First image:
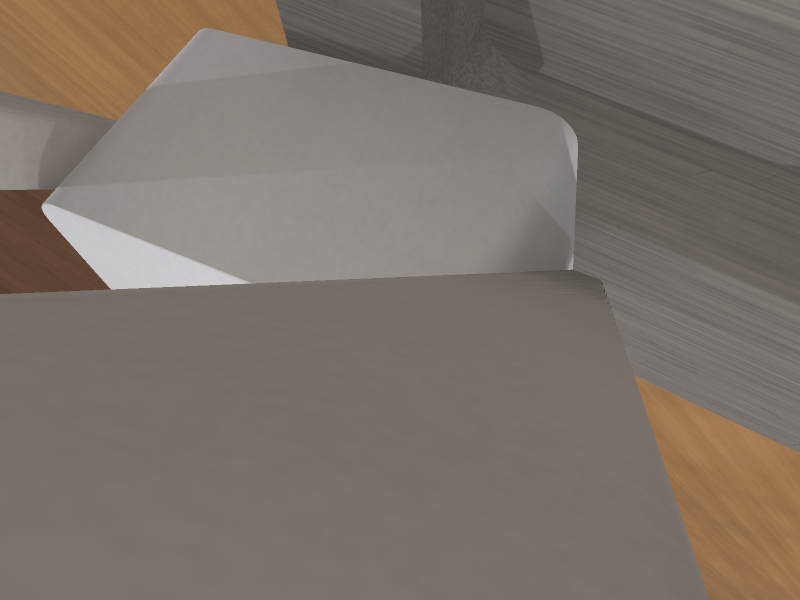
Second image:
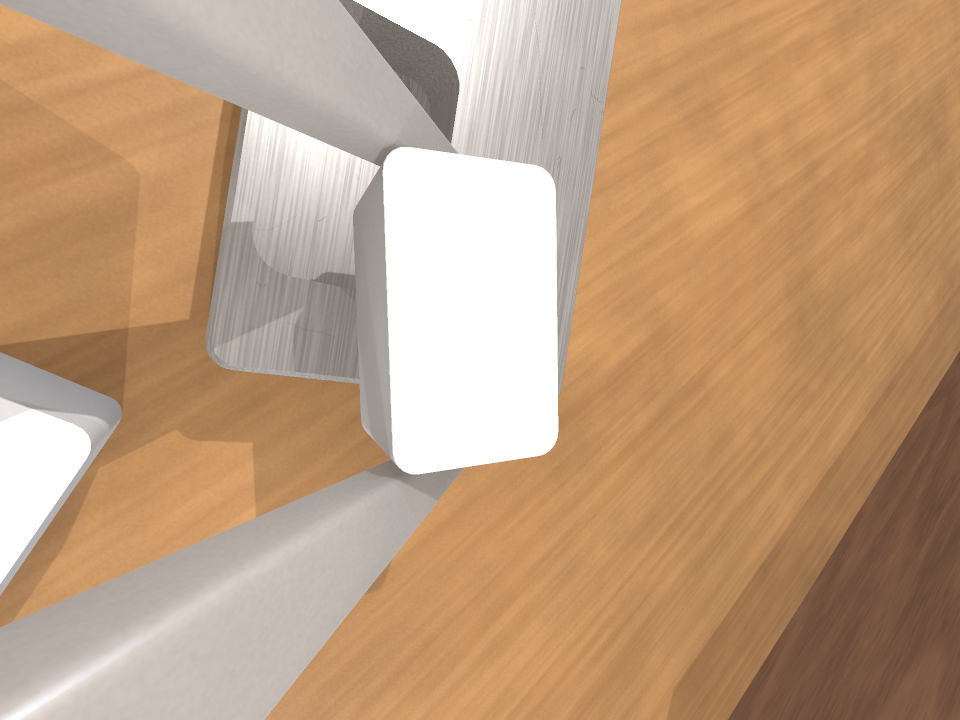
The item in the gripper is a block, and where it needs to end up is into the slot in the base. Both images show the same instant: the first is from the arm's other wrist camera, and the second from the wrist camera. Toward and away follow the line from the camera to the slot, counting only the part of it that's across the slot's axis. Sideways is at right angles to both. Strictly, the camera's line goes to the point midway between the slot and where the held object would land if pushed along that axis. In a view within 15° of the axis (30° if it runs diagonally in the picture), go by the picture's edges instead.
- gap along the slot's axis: 4.6 mm

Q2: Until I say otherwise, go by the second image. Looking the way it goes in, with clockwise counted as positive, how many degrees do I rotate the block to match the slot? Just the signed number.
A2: +11

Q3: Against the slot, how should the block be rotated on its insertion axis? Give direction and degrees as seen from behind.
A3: Clockwise 11°
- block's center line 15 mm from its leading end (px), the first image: (330, 240)

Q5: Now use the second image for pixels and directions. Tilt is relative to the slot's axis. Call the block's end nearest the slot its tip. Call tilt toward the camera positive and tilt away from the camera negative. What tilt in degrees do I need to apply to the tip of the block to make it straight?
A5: +5°
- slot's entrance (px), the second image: (366, 153)
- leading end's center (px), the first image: (385, 157)

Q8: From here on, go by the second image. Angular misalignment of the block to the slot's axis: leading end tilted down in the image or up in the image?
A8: down
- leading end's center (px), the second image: (426, 319)
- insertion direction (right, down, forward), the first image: [0.47, -0.83, 0.31]
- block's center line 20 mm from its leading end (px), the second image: (456, 316)
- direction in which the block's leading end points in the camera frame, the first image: [0.47, -0.78, 0.41]
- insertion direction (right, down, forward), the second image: [-0.50, -0.08, 0.86]
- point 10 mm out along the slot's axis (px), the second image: (380, 137)
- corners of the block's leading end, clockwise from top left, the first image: (187, 21), (579, 116), (572, 284), (264, 183)
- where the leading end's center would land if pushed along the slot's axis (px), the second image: (418, 319)
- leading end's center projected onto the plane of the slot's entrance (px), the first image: (401, 131)
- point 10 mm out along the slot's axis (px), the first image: (648, 228)
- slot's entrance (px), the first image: (683, 152)

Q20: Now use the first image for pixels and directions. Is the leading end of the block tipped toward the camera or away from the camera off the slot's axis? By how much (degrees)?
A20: 7° away
